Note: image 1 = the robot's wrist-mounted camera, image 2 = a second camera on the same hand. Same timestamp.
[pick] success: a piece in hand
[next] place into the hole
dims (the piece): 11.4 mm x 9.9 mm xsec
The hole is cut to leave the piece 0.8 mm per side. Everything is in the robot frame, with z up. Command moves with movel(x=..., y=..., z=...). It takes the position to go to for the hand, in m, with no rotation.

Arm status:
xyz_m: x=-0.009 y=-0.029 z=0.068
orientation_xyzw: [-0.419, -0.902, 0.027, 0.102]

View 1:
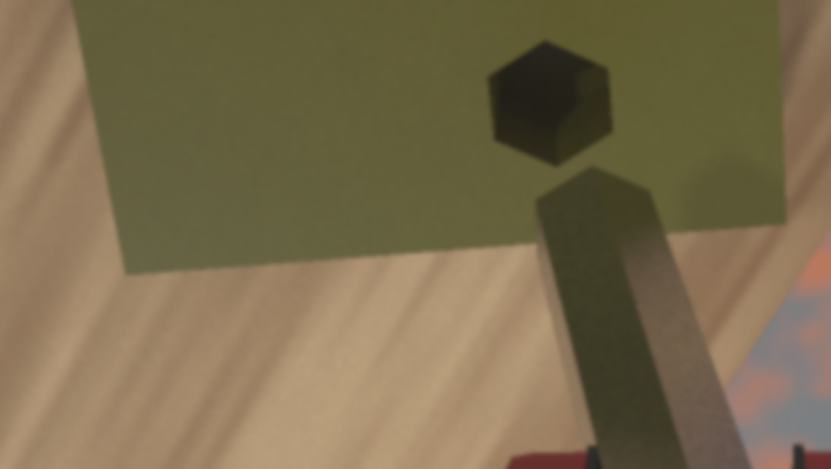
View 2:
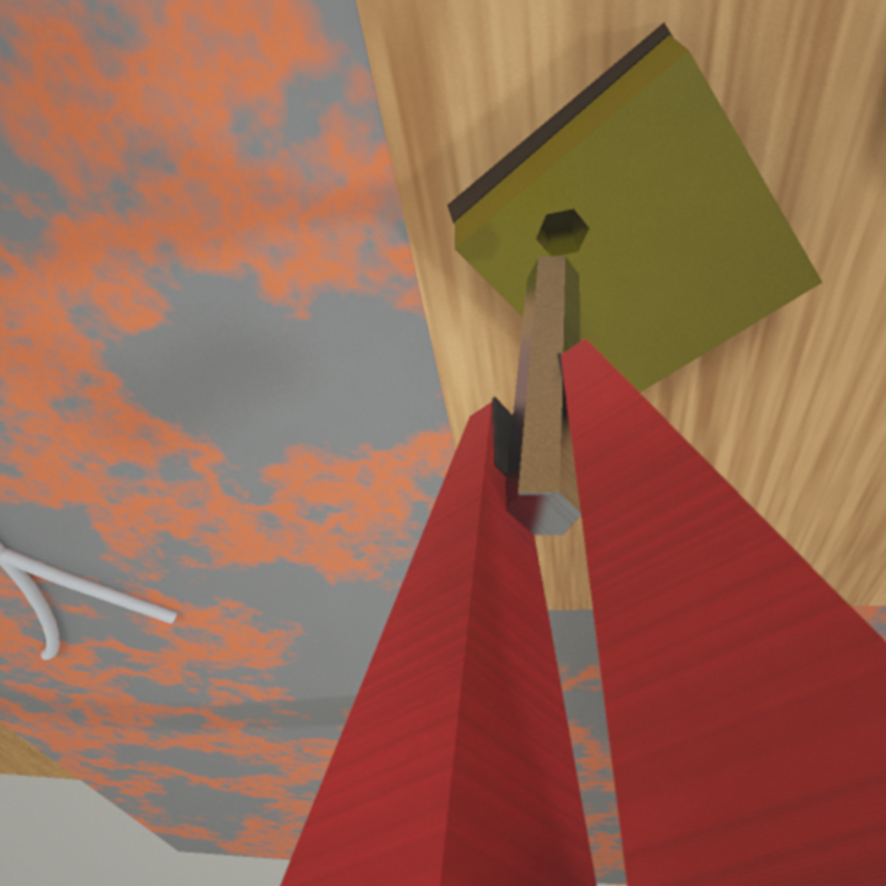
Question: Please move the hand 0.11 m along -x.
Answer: movel(x=-0.119, y=-0.029, z=0.068)
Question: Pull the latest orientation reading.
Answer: [-0.419, -0.902, 0.027, 0.102]
